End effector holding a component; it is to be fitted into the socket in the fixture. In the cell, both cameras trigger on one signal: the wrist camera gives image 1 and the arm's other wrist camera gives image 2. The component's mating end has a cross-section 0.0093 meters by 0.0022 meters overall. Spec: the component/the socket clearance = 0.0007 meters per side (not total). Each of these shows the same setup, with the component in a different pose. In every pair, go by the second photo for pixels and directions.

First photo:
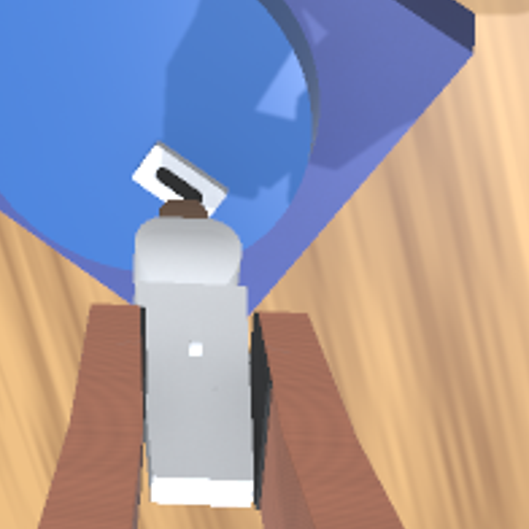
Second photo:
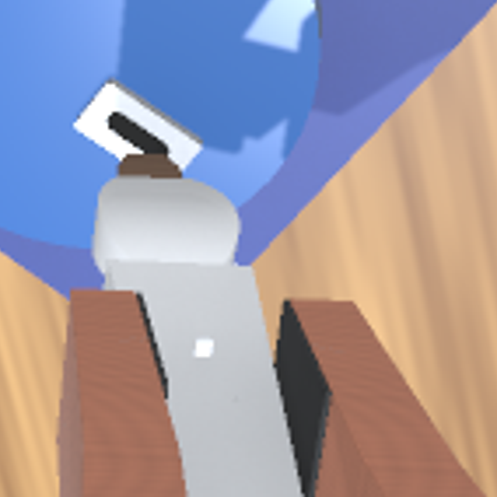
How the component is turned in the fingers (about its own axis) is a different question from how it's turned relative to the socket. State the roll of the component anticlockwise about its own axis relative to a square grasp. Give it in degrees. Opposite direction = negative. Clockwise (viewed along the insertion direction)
0
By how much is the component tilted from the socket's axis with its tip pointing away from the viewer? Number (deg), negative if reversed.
-5
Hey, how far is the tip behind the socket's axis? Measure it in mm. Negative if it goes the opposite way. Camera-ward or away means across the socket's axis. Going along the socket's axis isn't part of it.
+1
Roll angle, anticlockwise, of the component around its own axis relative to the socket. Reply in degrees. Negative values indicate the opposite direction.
+28
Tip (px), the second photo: (145, 158)
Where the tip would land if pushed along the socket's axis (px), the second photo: (149, 145)

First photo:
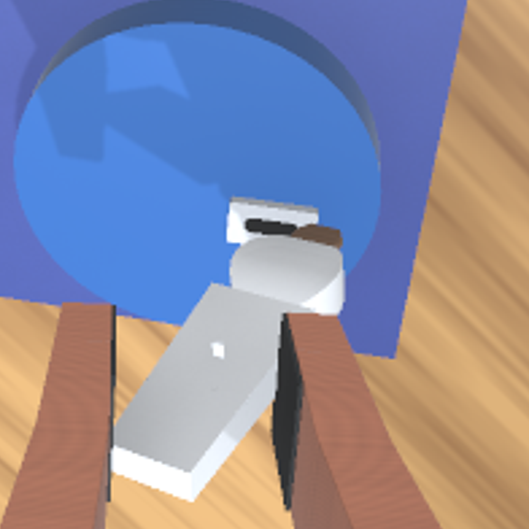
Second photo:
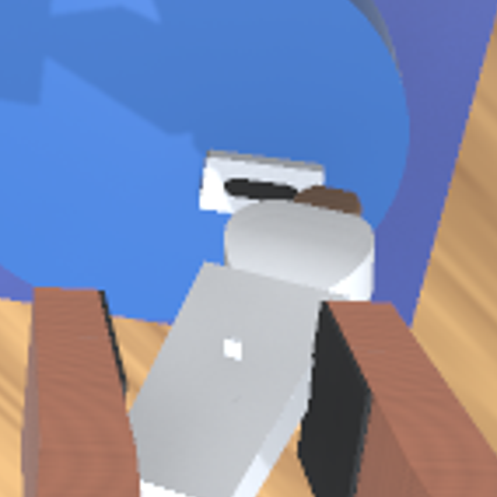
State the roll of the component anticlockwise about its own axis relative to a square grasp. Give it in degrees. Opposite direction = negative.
+9
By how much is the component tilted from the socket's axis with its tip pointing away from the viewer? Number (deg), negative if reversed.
+6
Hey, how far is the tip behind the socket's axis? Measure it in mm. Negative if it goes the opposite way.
-1
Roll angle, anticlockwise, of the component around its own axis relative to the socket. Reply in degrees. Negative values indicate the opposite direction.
+9
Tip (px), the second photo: (334, 192)
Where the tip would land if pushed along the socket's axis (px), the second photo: (332, 179)
